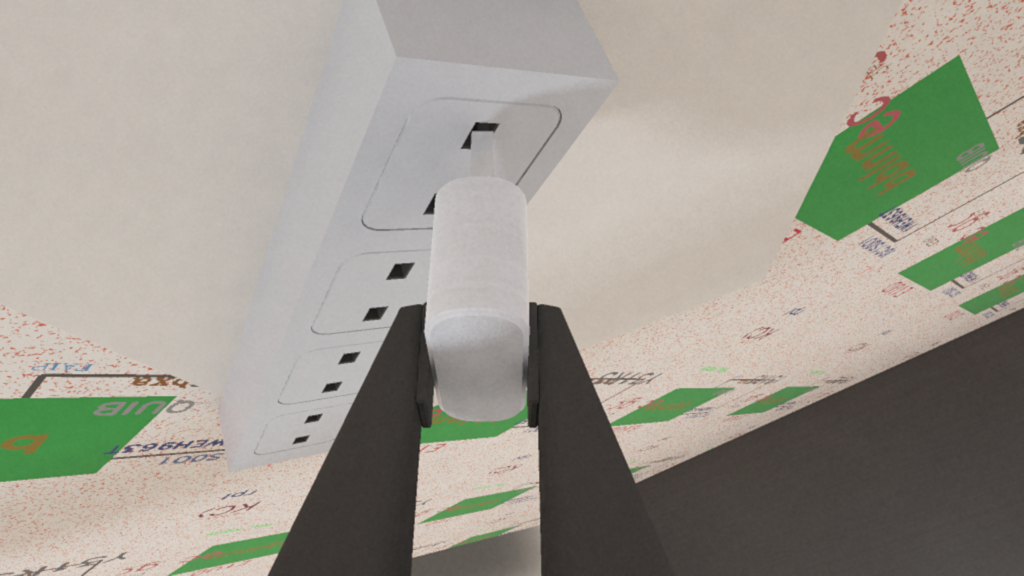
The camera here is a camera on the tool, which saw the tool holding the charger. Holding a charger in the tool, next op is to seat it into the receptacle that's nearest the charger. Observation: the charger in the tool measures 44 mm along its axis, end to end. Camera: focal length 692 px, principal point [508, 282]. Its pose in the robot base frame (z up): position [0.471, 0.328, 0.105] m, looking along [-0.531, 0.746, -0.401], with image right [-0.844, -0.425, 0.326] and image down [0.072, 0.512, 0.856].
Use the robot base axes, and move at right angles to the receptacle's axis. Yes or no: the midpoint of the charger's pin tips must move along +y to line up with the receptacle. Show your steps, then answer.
Move right ≈ -4.2 mm, along [-0.81, -0.58, 0.00]
Move farther from the camera ≈ 0.1 mm, along [-0.58, 0.81, 0.00]
y: -4.2 × -0.58 + 0.1 × 0.81 = 2.5 mm
Final answer: yes
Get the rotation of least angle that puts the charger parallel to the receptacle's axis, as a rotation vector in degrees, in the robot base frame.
[-1, -22, 0]
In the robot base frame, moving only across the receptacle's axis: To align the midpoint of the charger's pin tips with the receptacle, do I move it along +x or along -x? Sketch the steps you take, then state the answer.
Move right ≈ -4.2 mm, along [-0.81, -0.58, 0.00]
Move farther from the camera ≈ 0.1 mm, along [-0.58, 0.81, 0.00]
x: -4.2 × -0.81 + 0.1 × -0.58 = 3.3 mm
Final answer: +x
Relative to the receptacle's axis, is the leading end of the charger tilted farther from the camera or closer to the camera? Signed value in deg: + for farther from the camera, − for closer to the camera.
14
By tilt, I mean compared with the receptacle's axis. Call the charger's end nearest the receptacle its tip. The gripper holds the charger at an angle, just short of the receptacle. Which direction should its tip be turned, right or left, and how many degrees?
Left, 17 degrees
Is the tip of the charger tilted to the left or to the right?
The tip is tilted to the right.
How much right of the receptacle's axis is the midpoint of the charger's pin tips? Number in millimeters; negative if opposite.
4.2
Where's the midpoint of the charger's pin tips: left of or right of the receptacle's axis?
right
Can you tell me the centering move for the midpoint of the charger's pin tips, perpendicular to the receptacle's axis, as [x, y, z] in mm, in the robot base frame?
[3.3, 2.6, 0.0]
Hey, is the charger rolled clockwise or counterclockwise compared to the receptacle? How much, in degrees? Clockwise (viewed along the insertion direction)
counterclockwise, 25 degrees
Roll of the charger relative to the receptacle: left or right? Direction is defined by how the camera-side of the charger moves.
left
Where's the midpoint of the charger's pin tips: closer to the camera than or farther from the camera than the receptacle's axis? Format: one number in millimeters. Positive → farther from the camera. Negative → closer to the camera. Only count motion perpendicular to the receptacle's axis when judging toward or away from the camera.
-0.1
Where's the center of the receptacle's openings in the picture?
[458, 172]
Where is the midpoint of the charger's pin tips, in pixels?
[484, 183]
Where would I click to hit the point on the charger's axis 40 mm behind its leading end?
[480, 355]
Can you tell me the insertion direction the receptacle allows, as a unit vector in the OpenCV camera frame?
[-0.33, -0.86, 0.40]
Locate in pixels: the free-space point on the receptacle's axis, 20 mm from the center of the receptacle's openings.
[489, 253]
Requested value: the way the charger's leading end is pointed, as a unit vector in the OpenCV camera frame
[0.00, -0.81, 0.58]
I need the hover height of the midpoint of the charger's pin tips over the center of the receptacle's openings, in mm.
4.7 mm
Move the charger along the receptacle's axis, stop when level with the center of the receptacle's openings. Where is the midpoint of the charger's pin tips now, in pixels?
[477, 164]
